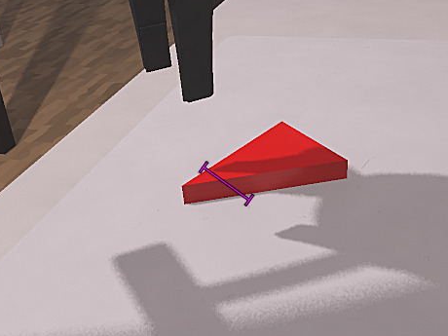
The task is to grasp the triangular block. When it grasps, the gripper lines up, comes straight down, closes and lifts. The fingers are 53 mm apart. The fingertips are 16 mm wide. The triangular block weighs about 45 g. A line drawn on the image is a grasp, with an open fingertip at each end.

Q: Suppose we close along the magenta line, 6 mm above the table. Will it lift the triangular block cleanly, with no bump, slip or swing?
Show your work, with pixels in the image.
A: Open fingertips: [203, 167] and [249, 200]
Way in: clear.
The fingers overlap it by 8 mm from their tips.
Width at the pads: 27 mm
Once gripped, the pads press on it about 20° from head-on.
Weight: about 45 g
Center of mass: [272, 162], 37 mm horizontally from the middle of where it's gripped
The pads can hold that.
Answer: Yes
